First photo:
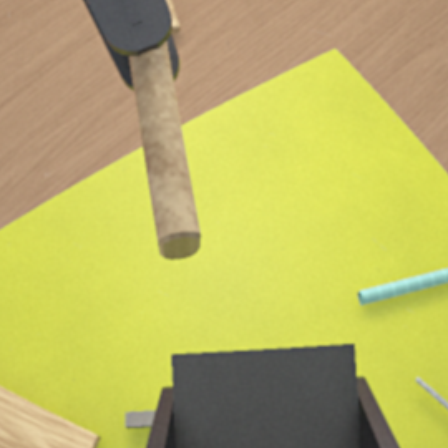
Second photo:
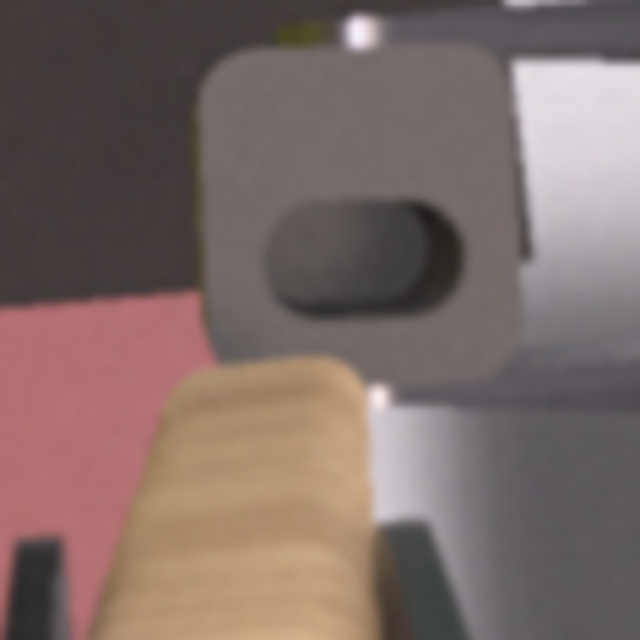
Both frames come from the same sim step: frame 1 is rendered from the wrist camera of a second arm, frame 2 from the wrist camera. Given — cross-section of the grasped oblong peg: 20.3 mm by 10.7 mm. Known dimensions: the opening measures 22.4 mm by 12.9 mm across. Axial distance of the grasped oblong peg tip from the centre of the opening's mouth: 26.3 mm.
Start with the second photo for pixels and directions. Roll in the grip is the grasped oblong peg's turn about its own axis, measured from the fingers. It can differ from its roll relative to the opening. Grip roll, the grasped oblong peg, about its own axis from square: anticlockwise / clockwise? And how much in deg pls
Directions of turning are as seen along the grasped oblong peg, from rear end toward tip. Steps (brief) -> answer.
Across its tip, its midline runs from [176, 423] to [356, 402]
Square in the fingers, that would run from [175, 414] to [356, 411]
So it's rolled about 6° anticlockwise
Answer: Anticlockwise, 6°

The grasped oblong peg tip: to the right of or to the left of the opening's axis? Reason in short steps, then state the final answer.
Tip at [265, 413], opening at [364, 260]
Gap along the axis ≈ 26.3 mm
Pushed straight in, it lands at [251, 384]
Its miss has a component of 112.3 px to the left
Scale that way ≈ 8.98 px/mm
Offset = 112.3 / 8.98 = 12.5 mm
Answer: Left

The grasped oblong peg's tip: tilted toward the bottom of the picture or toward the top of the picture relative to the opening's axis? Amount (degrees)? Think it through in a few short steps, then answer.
Tip at [265, 413]
50 mm back along its center line: [240, 588]
If it were straight, that would be at [306, 496]
The difference has a component of 93.9 px toward the bottom of the picture
At about 13.38 px/mm, that's 93.9 / 13.38 = 7.0 mm
Its rear end leans asin(7.0 / 50) = 8° that way, so its tip points toward the top of the picture
Answer: Up, 8°

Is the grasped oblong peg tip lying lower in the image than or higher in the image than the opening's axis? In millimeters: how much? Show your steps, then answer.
Tip at [265, 413], opening at [364, 260]
Gap along the axis ≈ 26.3 mm
Pushed straight in, it lands at [251, 384]
Its miss has a component of 124.2 px toward the bottom of the picture
Scale that way ≈ 9.0 px/mm
Offset = 124.2 / 9.0 = 13.8 mm
Answer: Lower, 13.8 mm

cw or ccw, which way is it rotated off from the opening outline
ccw

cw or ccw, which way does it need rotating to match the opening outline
cw

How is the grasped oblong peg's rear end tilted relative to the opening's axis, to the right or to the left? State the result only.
Left

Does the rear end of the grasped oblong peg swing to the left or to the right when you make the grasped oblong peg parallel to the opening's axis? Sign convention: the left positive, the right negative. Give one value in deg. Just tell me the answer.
-5
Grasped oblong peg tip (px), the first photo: [180, 249]
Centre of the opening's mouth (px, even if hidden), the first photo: [239, 351]
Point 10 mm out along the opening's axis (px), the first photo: [237, 306]
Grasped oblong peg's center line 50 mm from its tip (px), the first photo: [152, 81]
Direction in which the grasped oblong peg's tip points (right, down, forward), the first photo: [0.19, 0.95, -0.23]
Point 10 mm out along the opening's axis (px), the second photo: [375, 264]
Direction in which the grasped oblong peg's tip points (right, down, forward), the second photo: [0.12, -0.17, 0.98]
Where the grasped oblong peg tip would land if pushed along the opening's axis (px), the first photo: [185, 355]
